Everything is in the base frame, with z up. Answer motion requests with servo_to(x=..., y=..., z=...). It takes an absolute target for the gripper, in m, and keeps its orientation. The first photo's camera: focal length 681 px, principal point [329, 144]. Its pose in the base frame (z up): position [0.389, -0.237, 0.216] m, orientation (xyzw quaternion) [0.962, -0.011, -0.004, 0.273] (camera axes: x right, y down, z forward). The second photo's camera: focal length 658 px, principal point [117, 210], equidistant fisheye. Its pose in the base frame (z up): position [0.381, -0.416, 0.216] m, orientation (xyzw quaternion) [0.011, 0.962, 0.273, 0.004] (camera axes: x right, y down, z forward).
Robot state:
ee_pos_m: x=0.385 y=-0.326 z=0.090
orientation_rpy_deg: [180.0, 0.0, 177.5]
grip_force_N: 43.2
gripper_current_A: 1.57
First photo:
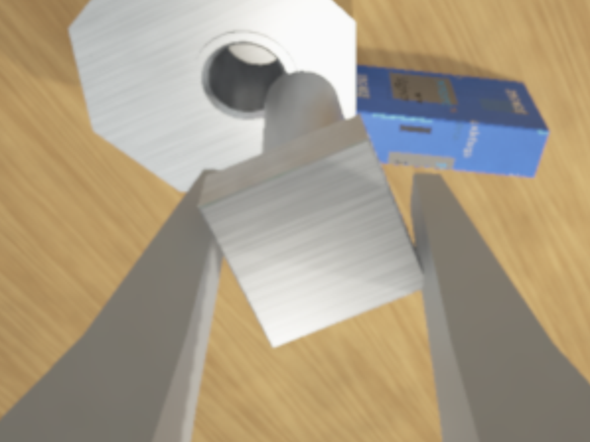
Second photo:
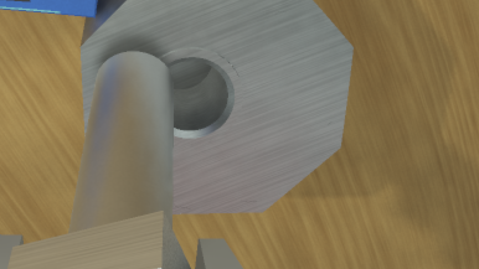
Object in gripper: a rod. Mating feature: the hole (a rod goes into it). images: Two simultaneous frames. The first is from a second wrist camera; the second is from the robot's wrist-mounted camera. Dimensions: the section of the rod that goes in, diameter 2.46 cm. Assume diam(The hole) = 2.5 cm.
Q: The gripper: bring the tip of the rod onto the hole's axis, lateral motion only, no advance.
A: servo_to(x=0.366, y=-0.319, z=0.090)
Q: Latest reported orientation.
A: [180.0, 0.0, 177.5]
